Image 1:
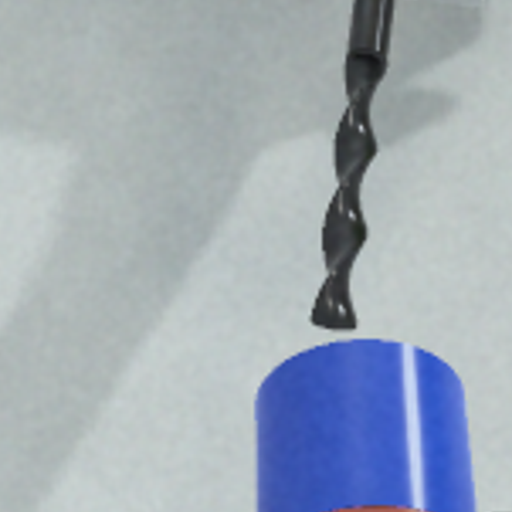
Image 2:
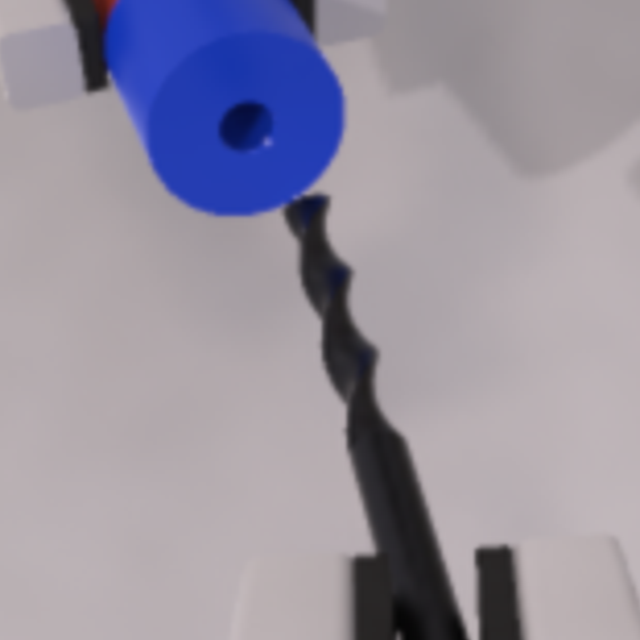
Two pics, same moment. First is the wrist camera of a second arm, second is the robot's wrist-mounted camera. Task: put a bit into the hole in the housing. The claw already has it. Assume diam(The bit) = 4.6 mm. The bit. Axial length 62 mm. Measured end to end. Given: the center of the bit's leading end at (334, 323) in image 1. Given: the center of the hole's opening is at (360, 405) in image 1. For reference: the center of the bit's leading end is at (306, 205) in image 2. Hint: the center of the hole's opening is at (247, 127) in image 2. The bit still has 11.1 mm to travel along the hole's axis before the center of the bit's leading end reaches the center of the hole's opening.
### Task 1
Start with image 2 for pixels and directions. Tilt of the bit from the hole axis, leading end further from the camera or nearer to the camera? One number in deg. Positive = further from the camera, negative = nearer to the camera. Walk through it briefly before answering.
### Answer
If it were straight, the bit would be seen about 37° from end-on
It's seen about 33° from end-on
Its rear end leans 37 - 33 = 4° nearer to the camera, so its leading end points further from the camera
Final answer: 4
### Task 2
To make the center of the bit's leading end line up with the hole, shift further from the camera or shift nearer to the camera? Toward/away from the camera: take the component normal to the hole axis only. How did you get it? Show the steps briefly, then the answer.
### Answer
Image 2: leading end at (306, 205), hole at (247, 127)
Image 1: leading end at (334, 323), hole at (360, 405)
Let g be the gap along the axis, d the offset away from image 2's camera, and s the offset to the right in image 2
s ≈ 1.3 mm
In image 2 it looks 8.2 mm out along the axis: 0.56 g + 0.83 d - 0.01 s = 8.2
In image 1 it looks 7.9 mm out along the axis: 0.81 g - 0.56 d + 0.19 s = 7.9
Solving: g = 11.1 mm, d = 2.4 mm
Final answer: nearer
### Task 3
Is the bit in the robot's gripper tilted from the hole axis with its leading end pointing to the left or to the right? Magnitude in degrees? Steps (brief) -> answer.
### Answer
Leading end at (306, 205)
50 mm back along its center line: (420, 594)
If it were straight, that would be at (517, 588)
The difference has a component of 86.8 px to the left
At about 14.32 px/mm, that's 86.8 / 14.32 = 6.1 mm
Its rear end leans asin(6.1 / 50) = 7° that way, so its leading end points to the right
Final answer: 7 deg right
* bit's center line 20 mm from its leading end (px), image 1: (353, 166)
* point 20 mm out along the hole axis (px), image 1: (350, 238)
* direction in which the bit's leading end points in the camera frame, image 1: [-0.08, 0.87, -0.49]
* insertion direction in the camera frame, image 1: [0.06, 0.85, -0.52]
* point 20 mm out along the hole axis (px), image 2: (312, 248)
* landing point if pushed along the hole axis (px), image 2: (271, 140)
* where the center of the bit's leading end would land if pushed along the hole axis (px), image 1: (338, 418)
